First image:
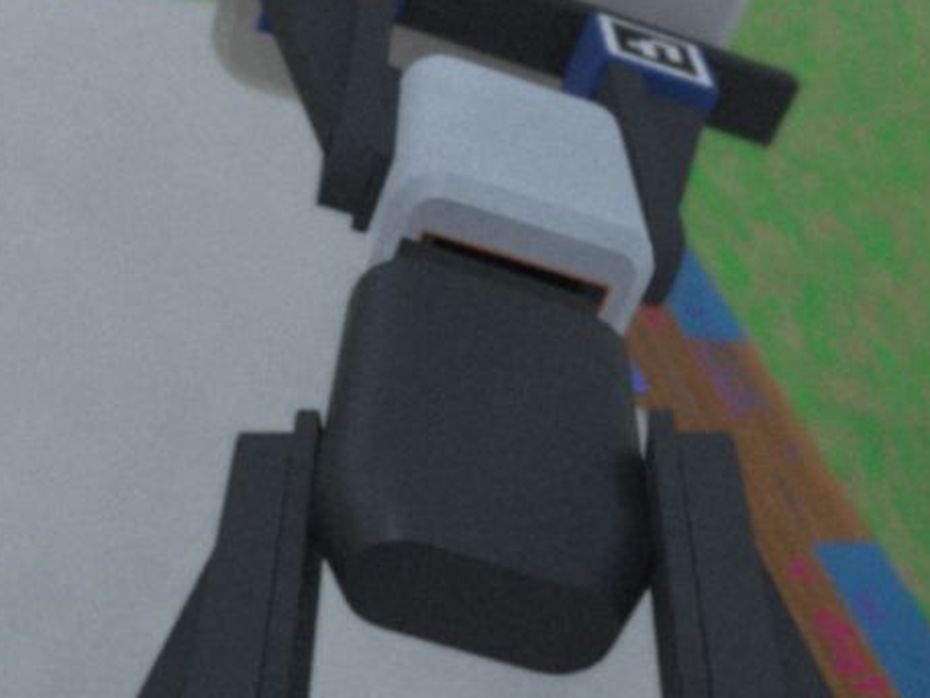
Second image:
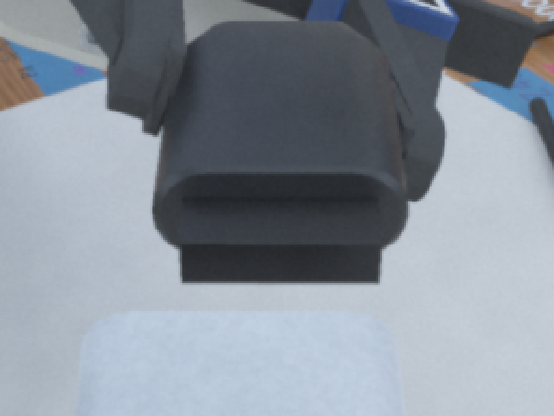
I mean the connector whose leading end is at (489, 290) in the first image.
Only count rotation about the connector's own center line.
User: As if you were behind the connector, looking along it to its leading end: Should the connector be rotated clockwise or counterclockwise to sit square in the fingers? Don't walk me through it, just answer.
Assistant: counterclockwise
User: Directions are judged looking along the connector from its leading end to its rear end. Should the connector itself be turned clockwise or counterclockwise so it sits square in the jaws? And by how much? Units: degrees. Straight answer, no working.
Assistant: 21.1° clockwise
